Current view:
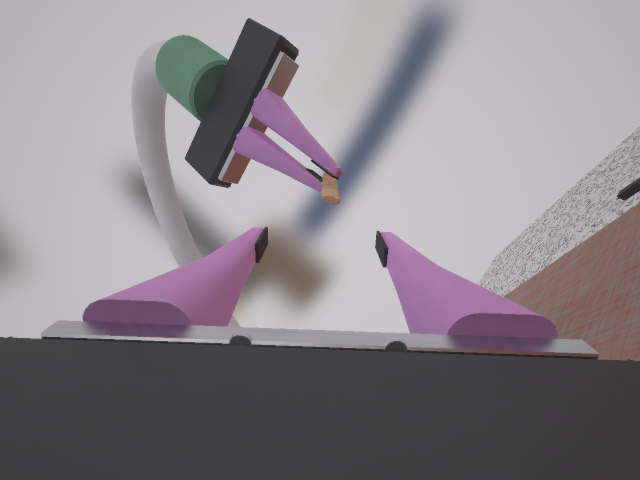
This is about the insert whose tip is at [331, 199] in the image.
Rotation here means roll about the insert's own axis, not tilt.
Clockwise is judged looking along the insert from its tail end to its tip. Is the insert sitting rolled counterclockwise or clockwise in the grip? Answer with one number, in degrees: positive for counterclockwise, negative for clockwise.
-16
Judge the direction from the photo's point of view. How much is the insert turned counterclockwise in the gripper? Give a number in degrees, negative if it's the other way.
16
